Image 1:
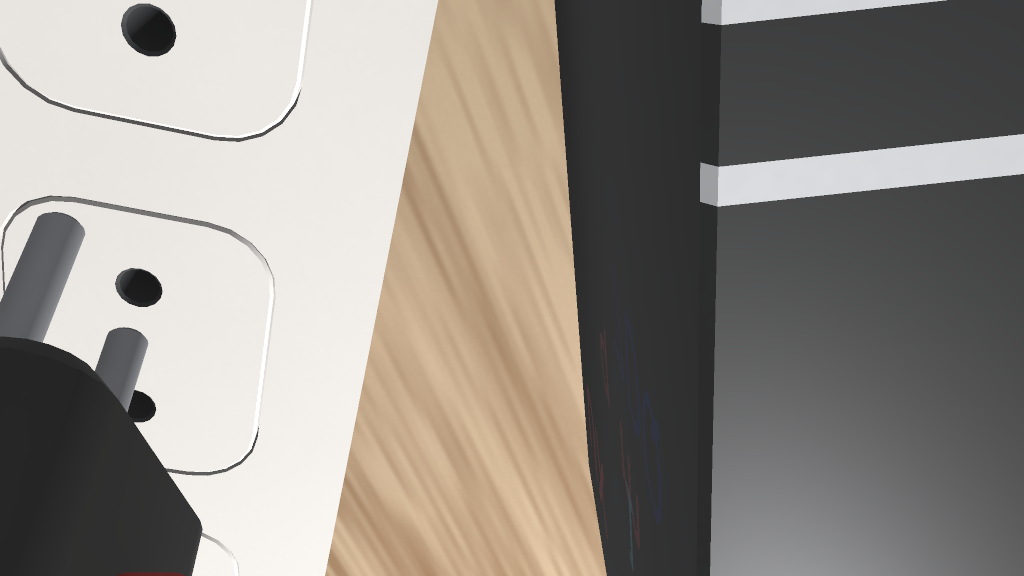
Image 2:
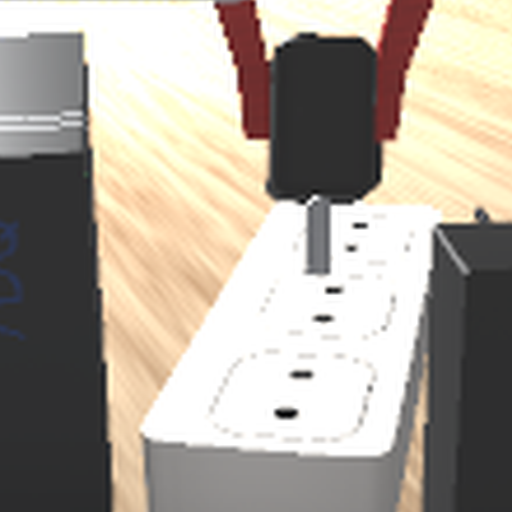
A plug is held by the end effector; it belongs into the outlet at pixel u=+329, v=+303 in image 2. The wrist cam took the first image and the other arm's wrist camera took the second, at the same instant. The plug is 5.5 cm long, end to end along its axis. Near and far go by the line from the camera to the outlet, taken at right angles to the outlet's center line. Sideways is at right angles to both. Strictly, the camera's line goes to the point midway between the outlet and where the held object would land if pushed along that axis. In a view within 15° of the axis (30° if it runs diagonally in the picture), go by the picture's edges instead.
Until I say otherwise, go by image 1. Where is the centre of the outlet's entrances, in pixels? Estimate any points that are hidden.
(136, 349)

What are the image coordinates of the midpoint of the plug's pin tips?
(98, 284)

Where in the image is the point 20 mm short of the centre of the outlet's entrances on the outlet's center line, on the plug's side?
(79, 454)

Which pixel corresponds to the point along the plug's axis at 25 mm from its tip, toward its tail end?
(14, 512)

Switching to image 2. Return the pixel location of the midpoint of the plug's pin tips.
(316, 275)

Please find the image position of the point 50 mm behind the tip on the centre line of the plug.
(320, 67)

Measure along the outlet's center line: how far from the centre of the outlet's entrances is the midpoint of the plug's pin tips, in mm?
15.3 mm

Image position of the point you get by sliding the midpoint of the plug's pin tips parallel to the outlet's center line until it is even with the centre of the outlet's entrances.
(316, 334)

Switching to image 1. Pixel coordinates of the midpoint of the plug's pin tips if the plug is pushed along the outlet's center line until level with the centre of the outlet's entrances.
(143, 217)

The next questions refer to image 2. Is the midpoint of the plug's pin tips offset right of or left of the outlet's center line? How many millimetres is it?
left, 3.2 mm

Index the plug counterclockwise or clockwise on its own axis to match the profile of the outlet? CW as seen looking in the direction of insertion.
clockwise

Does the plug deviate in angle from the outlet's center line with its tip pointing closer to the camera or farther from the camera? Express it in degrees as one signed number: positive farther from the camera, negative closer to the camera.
-22

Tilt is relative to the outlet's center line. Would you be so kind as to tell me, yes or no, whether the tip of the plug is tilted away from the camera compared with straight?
No

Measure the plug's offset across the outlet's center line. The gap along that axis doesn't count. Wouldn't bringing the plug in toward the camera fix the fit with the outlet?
No

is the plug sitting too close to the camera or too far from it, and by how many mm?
too close to the camera, 19.3 mm

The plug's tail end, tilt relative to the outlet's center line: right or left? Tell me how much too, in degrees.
right, 1°
